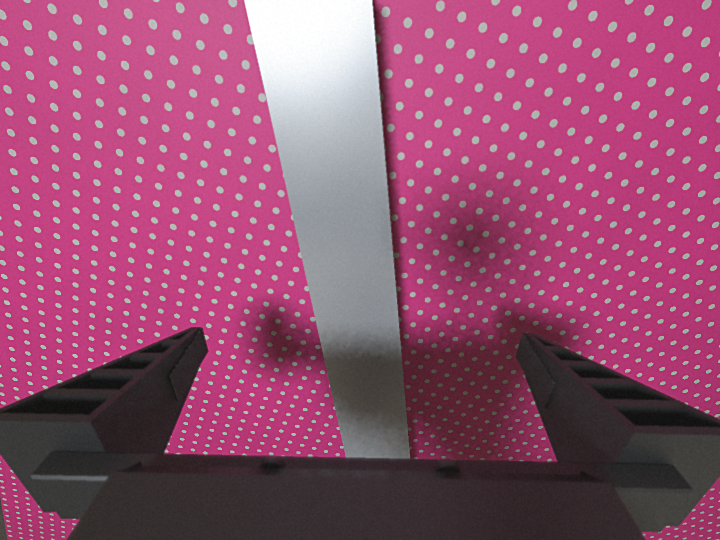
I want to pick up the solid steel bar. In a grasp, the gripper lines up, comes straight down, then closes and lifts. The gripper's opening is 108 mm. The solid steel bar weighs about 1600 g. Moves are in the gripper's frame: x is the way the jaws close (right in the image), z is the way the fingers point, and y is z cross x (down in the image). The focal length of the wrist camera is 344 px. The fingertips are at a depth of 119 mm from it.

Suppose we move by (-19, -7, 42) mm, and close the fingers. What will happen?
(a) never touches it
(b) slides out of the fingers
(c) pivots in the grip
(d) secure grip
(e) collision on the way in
c
